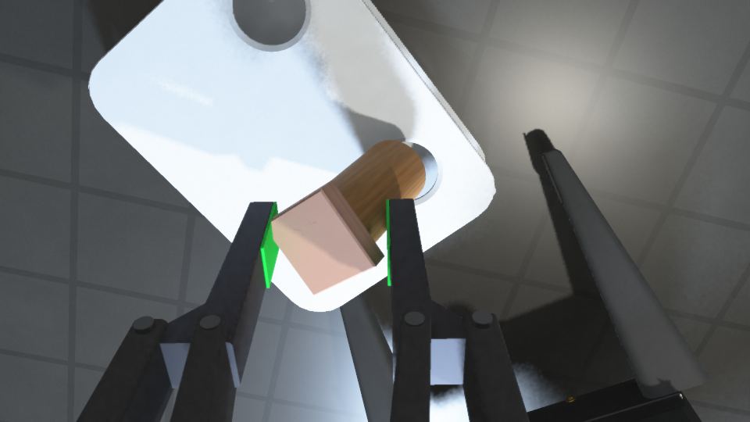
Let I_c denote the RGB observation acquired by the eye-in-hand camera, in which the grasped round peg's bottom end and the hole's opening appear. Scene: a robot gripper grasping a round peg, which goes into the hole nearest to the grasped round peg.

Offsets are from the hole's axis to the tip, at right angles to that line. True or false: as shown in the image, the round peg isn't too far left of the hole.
False
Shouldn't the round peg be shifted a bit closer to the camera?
No
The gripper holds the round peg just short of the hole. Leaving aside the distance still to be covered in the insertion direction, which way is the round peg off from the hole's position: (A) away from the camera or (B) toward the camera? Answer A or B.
B
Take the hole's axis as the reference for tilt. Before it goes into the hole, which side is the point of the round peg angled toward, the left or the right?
It's angled toward the right.
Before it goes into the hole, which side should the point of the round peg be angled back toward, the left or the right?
It should be angled back toward the left.
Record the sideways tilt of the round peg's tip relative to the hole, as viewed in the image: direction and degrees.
Right, 25°
